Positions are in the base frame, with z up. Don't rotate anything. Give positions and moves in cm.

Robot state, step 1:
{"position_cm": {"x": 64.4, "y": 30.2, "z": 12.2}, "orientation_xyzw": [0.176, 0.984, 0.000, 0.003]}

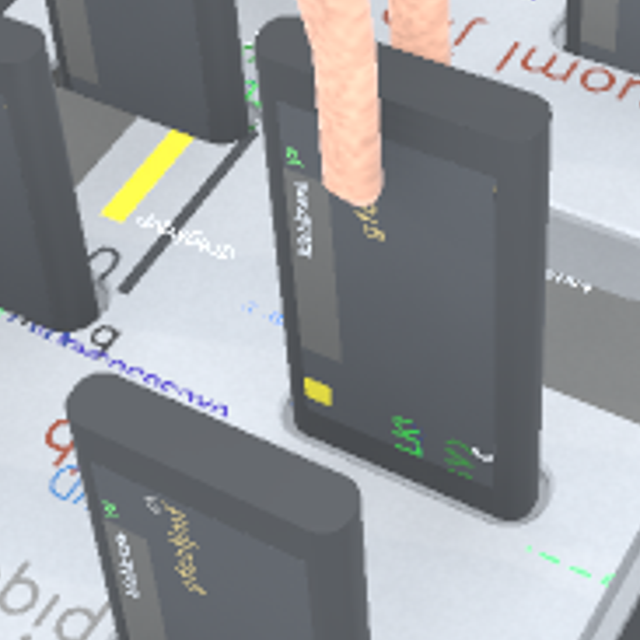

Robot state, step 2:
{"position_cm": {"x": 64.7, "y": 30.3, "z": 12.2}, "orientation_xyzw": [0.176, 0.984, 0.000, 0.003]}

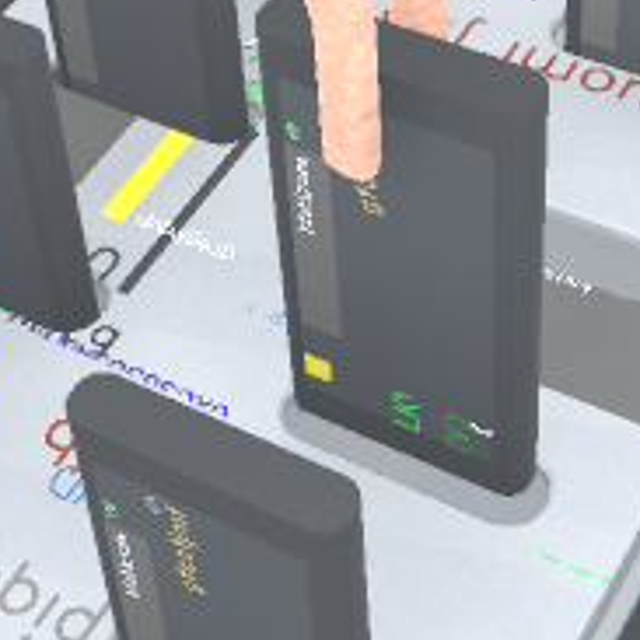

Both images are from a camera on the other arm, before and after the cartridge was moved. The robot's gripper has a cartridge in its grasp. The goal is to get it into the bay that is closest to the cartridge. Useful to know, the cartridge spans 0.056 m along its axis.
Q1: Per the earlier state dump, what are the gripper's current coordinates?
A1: {"x": 64.7, "y": 30.3, "z": 12.2}

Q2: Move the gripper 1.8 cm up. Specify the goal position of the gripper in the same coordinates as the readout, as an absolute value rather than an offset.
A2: {"x": 64.7, "y": 30.3, "z": 14.0}

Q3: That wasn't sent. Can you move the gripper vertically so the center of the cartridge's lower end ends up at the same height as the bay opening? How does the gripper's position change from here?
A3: {"x": 0.0, "y": 0.0, "z": -0.3}
